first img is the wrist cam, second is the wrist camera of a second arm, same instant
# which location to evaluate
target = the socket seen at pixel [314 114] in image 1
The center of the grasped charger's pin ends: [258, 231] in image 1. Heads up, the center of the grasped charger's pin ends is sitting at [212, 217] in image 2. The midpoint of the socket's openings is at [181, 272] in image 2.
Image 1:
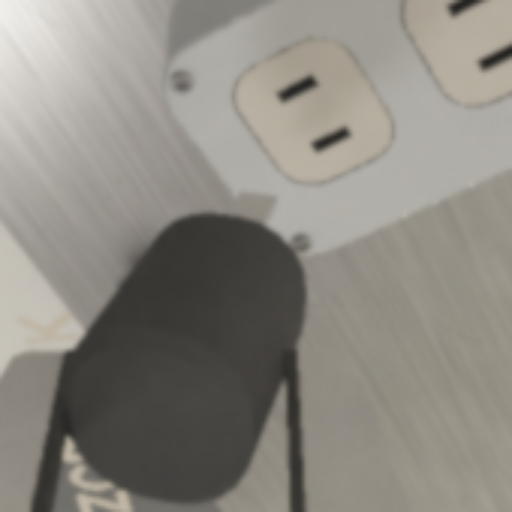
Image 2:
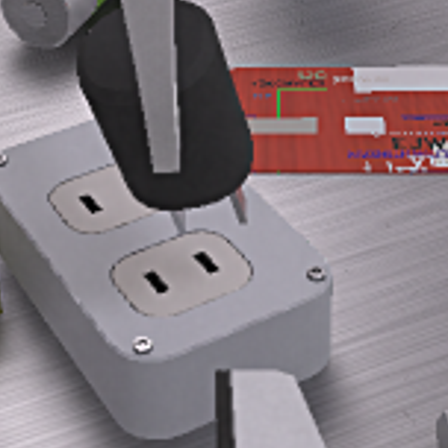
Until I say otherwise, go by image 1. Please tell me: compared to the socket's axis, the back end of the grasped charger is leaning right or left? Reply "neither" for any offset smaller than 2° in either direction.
Left
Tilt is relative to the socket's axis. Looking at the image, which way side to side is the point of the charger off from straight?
Right
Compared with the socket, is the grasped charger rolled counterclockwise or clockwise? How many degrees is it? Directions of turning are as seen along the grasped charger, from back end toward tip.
Clockwise, 30°
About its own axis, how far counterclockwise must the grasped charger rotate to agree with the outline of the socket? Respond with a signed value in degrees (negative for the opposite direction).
30
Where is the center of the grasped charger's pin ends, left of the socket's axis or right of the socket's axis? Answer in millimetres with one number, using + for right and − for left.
-11.1
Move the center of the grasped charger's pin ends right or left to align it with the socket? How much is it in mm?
Right, 11.1 mm
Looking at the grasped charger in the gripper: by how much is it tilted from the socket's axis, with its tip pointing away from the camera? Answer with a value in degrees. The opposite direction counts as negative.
13
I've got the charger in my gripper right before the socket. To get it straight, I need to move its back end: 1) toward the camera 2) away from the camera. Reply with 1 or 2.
2
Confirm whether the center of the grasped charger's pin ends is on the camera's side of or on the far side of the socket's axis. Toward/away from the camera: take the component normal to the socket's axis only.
Far side
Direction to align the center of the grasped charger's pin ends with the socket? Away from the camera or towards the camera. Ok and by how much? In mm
Towards, 7.0 mm
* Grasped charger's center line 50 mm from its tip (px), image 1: [160, 409]
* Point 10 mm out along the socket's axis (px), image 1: [318, 145]
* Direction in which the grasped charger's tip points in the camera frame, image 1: [0.26, -0.35, 0.90]
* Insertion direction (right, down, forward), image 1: [-0.01, -0.54, 0.84]
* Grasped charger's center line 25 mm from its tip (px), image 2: [182, 143]
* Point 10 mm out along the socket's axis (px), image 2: [179, 237]
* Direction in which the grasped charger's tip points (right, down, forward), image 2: [0.26, 0.65, 0.72]
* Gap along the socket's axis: 23.6 mm
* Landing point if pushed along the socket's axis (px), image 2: [216, 303]
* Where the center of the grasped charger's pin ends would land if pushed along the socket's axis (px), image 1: [256, 151]
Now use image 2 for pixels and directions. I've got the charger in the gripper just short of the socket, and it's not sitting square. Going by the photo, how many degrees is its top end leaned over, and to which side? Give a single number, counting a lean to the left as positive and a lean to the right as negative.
12°
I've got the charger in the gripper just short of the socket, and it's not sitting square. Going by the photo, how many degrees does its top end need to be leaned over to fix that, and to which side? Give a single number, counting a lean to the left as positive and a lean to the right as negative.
-12°
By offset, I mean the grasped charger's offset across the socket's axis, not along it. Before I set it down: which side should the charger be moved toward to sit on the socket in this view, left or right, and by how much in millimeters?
Left, 7.3 millimeters
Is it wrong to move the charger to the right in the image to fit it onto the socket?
Yes
